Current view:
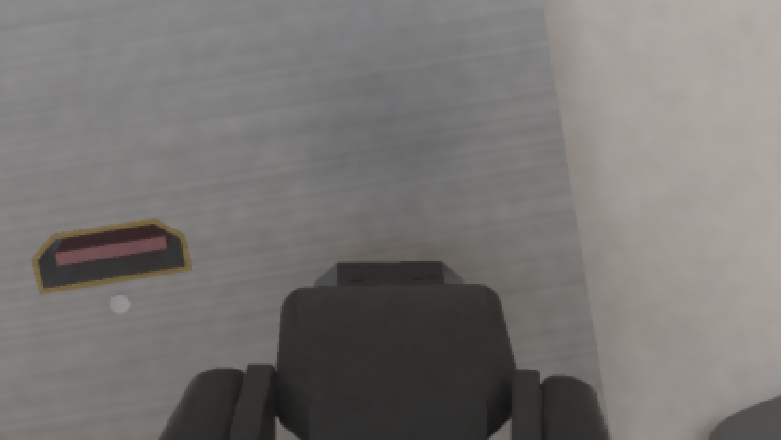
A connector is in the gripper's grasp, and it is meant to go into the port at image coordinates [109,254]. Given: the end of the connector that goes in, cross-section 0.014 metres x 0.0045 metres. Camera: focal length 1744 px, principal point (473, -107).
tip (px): (389, 283)
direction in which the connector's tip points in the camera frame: [-0.07, -0.15, 0.99]
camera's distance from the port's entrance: 18.2 cm
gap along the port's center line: 11 mm
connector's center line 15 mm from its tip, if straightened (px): (385, 360)
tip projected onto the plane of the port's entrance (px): (391, 236)

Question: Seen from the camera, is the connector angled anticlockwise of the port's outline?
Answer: No

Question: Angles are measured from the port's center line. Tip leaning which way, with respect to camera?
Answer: Away from the camera.

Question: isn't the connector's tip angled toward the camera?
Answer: no

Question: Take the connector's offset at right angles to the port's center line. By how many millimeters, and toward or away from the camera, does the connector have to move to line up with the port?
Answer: 8 mm away from the camera.

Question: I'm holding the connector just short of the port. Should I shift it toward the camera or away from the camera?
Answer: I should shift it away from the camera.

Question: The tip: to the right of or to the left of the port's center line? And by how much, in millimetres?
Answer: right, 27 mm

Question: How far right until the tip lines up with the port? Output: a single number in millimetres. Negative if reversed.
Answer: -27

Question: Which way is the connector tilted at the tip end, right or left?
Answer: Left
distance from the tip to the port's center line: 28 mm
